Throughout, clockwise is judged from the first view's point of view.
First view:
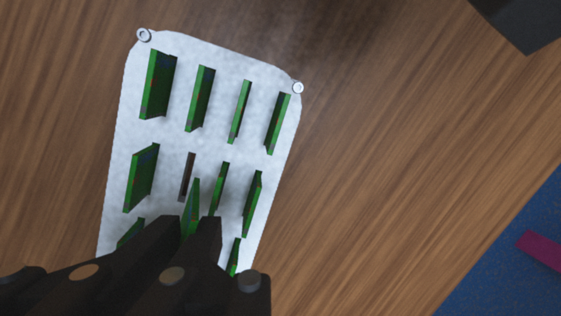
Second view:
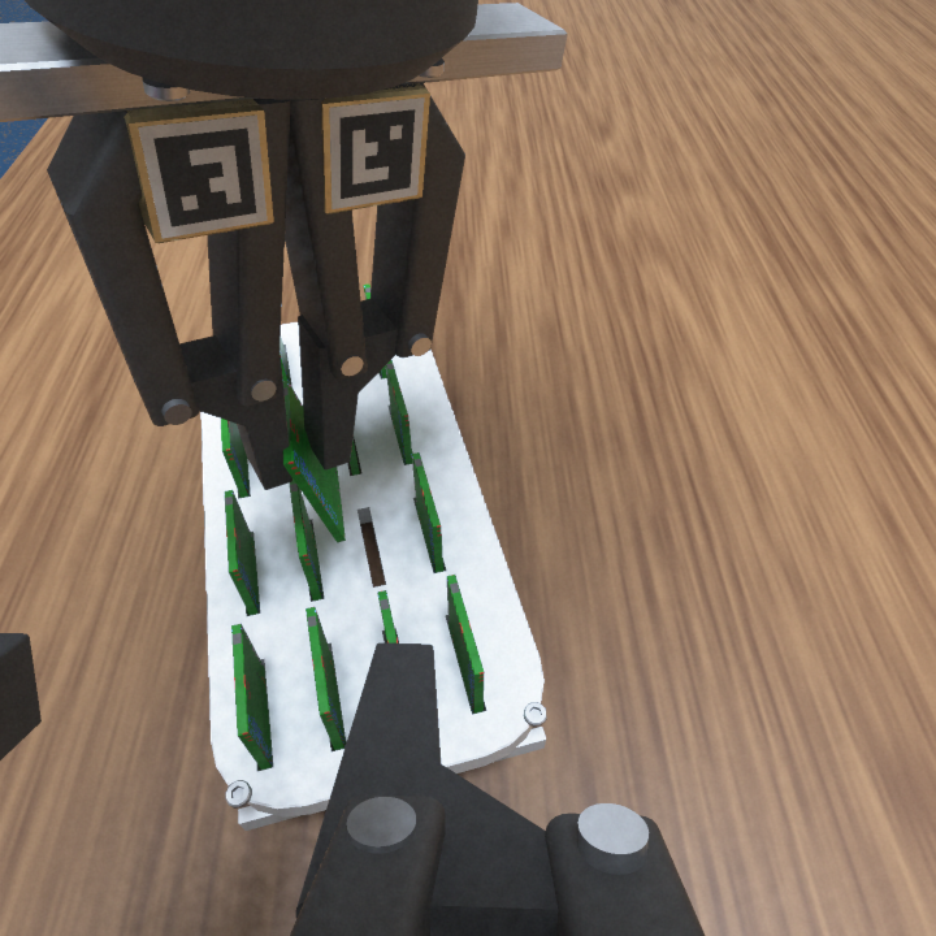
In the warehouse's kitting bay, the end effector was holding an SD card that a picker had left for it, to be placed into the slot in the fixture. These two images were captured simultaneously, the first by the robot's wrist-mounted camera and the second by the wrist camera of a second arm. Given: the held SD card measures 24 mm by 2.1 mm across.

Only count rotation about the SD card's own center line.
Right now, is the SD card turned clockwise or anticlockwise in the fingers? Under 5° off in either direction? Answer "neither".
clockwise
